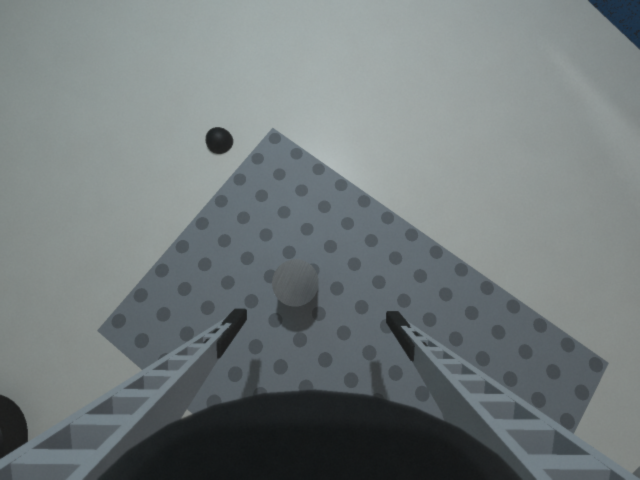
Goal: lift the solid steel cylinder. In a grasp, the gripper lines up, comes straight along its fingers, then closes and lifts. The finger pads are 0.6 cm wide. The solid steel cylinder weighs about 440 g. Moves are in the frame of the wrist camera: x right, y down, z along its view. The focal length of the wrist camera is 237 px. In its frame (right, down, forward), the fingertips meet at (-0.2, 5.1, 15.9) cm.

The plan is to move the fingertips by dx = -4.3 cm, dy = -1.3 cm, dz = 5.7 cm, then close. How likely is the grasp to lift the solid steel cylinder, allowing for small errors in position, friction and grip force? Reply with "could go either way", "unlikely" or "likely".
likely

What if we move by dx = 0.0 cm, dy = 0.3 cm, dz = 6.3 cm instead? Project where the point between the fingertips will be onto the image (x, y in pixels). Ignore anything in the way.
(317, 297)

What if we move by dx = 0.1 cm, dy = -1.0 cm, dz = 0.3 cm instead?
(317, 300)
